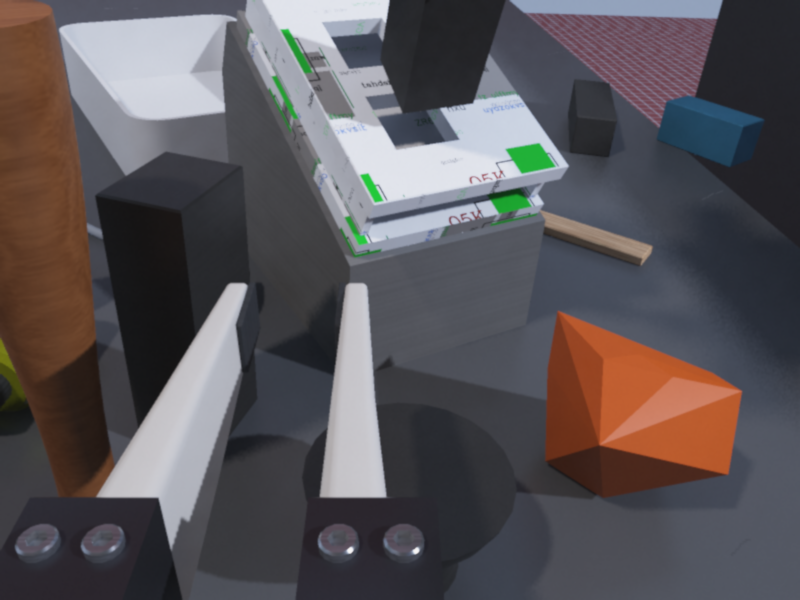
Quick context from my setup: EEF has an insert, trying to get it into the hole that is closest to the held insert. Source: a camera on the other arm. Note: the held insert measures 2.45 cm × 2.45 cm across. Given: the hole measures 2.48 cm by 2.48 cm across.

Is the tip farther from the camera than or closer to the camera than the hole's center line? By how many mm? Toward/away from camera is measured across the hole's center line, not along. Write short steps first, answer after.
Tip at (425, 83), hole at (412, 118)
Gap along the axis ≈ 10.5 mm
Pushed straight in, it lands at (416, 107)
Its miss has a component of 11.6 px farther from the camera
Scale that way ≈ 1.93 px/mm
Offset = 11.6 / 1.93 = 6.0 mm
So: Farther, 6.0 mm
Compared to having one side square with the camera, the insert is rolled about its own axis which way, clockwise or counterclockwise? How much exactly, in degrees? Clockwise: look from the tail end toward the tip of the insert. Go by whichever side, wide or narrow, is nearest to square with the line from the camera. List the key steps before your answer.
Across its tip, its midline runs from (393, 87) to (457, 79)
Square to the camera, that would run from (392, 75) to (459, 91)
So it's rolled about 28° counterclockwise
So: Counterclockwise, 28°
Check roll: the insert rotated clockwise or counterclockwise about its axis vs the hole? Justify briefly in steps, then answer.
Across its tip, its midline runs from (393, 87) to (457, 79)
Matched to the hole, that would run from (394, 91) to (455, 76)
So it's rolled about 8° clockwise
So: Clockwise
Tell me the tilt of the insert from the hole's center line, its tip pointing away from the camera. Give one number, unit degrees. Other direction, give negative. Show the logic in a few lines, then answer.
Tip at (425, 83)
30 mm back along its center line: (443, 6)
If it were straight, that would be at (456, 4)
The difference has a component of 5.7 px closer to the camera
At about 1.9 px/mm, that's 5.7 / 1.9 = 3.0 mm
Its tail end leans asin(3.0 / 30) = 6° that way, so its tip points farther from the camera
So: 6
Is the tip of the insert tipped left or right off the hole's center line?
Right
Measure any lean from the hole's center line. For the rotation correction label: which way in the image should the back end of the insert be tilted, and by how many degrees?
Right, 6°
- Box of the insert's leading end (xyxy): [383, 55, 469, 113]
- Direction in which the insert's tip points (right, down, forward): [-0.13, 0.49, 0.86]
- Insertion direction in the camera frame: [-0.26, 0.54, 0.80]
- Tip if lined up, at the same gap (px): (421, 94)
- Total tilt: 9°
